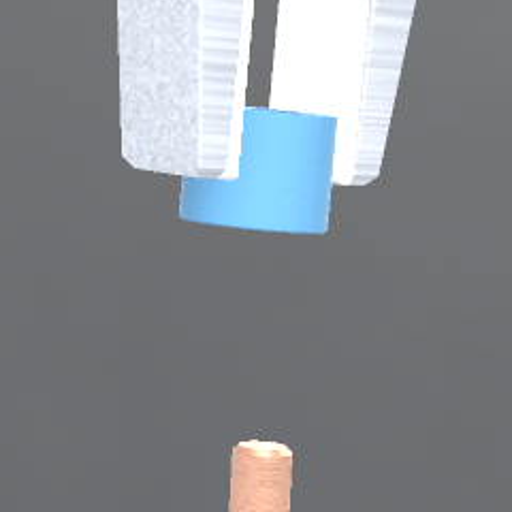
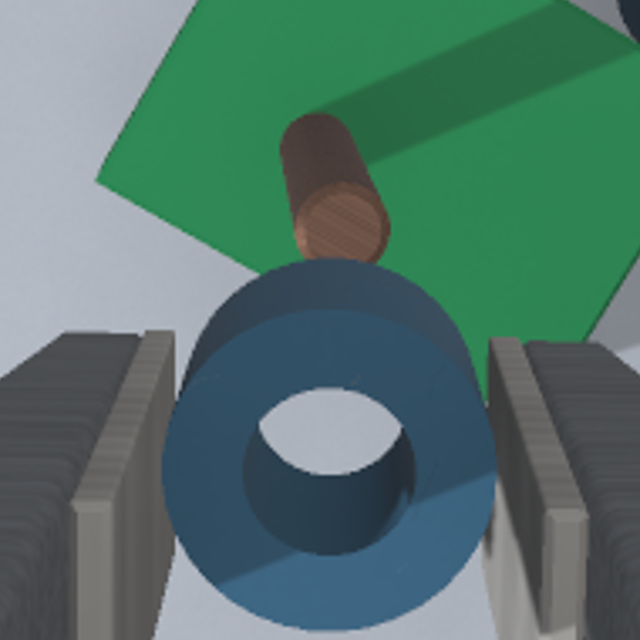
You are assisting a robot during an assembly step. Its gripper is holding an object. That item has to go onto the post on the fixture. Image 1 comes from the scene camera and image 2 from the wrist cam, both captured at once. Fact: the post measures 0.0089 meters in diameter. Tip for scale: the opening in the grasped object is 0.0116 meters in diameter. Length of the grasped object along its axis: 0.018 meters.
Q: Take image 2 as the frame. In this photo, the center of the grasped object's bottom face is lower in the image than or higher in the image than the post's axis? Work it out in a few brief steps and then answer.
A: Leading end at x=330, y=401, post at x=343, y=231
Gap along the axis ≈ 32.3 mm
Pushed straight on, it lands at x=312, y=305
Its miss has a component of 73.0 px down in the image
Scale that way ≈ 10.58 px/mm
Offset = 73.0 / 10.58 = 6.9 mm
Answer: lower
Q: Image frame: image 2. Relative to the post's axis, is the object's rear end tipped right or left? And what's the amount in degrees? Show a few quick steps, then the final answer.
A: Leading end at x=330, y=401
10 mm back along its center line: x=330, y=440
If it were straight, that would be at x=338, y=440
The difference has a component of 8.3 px left
At about 14.14 px/mm, that's 8.3 / 14.14 = 0.6 mm
Its rear end leans asin(0.6 / 10) = 3° that way, so its leading end points right
Answer: left, 3°
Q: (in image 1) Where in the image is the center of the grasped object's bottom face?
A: x=252, y=224
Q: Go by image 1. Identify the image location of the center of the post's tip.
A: x=262, y=445
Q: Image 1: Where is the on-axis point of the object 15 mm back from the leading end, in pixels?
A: x=261, y=126
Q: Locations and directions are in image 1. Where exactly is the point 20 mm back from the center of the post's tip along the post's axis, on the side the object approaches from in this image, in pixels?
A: x=268, y=312
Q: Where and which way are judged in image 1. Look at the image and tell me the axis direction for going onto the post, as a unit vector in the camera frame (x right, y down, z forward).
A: [-0.04, 1.00, 0.04]
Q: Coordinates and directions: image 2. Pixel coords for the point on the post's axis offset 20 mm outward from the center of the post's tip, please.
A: x=357, y=277
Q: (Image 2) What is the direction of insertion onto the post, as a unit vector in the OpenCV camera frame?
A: [-0.06, -0.17, 0.98]
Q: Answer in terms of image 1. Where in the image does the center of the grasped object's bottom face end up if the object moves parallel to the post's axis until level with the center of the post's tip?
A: x=242, y=436
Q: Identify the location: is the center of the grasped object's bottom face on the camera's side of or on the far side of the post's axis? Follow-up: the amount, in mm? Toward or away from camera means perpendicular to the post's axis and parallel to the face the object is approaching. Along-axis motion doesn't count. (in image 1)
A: far side, 6.8 mm
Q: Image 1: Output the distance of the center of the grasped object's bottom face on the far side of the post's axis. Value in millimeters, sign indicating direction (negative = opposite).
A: 6.8
